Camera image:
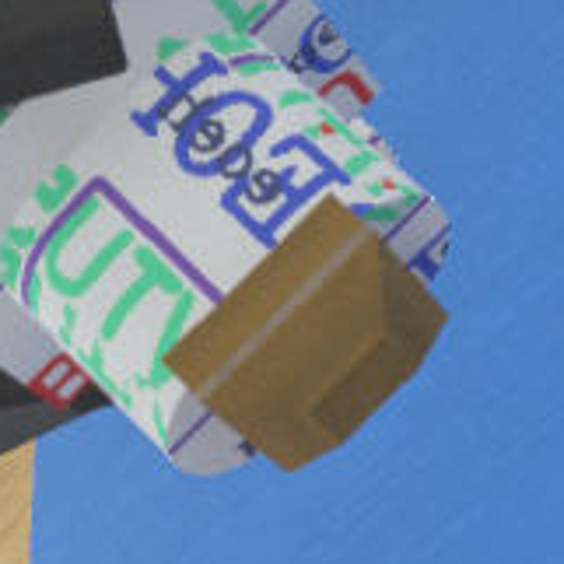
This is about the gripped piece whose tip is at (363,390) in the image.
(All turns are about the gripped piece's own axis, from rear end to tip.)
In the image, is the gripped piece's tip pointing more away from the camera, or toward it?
toward
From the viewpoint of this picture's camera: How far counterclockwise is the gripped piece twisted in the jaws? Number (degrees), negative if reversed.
15
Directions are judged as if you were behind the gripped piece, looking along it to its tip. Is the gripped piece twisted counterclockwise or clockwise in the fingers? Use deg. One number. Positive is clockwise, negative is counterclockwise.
15
